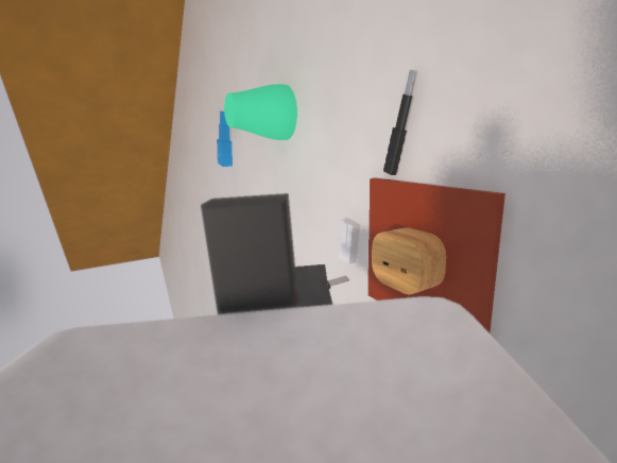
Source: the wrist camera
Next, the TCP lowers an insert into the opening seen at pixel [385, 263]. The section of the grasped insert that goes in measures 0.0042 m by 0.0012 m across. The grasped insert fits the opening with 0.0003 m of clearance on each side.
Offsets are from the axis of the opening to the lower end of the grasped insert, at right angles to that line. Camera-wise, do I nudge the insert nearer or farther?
nearer
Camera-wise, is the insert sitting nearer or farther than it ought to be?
farther
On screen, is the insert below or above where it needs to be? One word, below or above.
below
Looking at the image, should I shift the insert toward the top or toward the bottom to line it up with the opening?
Shift it toward the top of the image.
